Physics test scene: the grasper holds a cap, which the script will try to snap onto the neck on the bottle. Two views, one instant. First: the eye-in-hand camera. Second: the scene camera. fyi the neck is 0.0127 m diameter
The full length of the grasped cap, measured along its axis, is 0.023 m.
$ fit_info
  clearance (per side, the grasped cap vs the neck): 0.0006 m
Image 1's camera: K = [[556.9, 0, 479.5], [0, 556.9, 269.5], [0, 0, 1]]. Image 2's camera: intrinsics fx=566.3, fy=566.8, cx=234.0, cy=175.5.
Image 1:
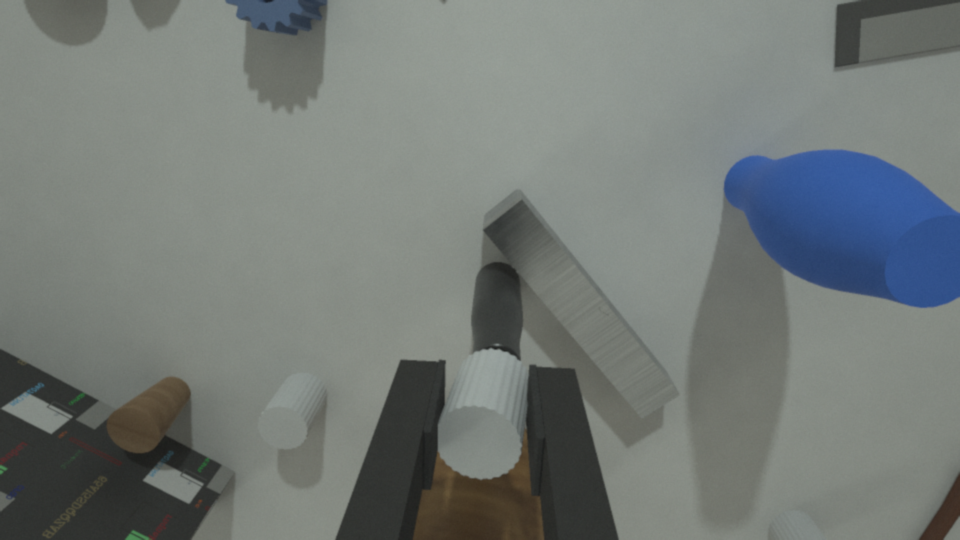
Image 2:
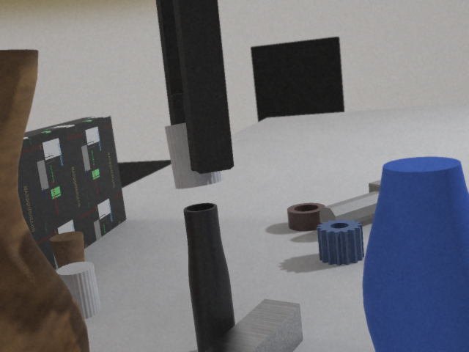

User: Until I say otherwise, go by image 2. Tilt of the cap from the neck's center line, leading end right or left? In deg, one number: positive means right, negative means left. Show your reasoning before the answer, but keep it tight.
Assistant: Leading end at (199,184)
10 mm back along its center line: (194,157)
If it were straight, that would be at (195,157)
The difference has a component of 1.4 px left
At about 2.72 px/mm, that's 1.4 / 2.72 = 0.5 mm
Its back end leans asin(0.5 / 10) = 3° that way, so its leading end points right
=> +3

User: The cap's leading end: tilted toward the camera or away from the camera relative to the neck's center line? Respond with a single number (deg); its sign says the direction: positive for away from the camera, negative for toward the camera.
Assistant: -7

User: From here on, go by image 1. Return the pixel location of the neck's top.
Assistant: (496,367)

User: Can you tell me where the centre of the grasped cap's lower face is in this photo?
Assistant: (493,381)

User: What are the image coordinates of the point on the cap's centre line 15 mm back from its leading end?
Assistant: (483,419)

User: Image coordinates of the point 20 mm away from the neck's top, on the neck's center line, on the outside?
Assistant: (495,412)

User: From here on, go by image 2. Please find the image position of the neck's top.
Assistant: (200,207)

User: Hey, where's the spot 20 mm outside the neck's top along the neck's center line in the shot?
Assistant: (193,154)

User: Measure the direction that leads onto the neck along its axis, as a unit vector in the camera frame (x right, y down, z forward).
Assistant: [0.11, 0.97, 0.20]

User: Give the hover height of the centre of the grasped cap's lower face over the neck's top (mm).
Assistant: 8.6

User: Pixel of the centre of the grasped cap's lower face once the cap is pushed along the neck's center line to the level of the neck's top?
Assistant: (201,206)

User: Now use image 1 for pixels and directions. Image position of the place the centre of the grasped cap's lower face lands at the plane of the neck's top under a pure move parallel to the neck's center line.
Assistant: (493,364)

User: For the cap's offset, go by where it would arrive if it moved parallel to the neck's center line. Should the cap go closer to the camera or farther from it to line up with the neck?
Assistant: Farther
